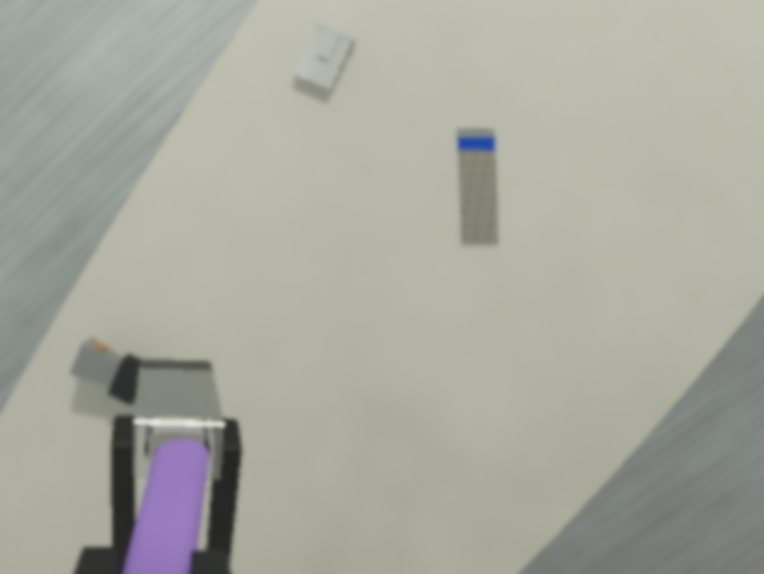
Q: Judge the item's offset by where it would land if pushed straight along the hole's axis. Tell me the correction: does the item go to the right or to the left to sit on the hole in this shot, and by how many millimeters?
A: To the left, 1 millimeter
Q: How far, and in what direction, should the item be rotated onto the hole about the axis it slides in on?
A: 8 degrees clockwise
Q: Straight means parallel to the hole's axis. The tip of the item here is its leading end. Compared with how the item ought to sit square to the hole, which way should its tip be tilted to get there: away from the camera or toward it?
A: Away from the camera
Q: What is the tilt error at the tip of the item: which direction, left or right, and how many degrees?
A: Right, 6°
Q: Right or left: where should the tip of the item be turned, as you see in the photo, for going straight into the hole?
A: left
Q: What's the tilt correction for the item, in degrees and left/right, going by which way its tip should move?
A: 6° left
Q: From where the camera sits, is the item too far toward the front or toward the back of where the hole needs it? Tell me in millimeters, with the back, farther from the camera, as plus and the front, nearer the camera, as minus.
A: -1 mm
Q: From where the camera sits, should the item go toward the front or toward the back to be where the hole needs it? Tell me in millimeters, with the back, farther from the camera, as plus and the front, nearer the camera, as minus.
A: +1 mm
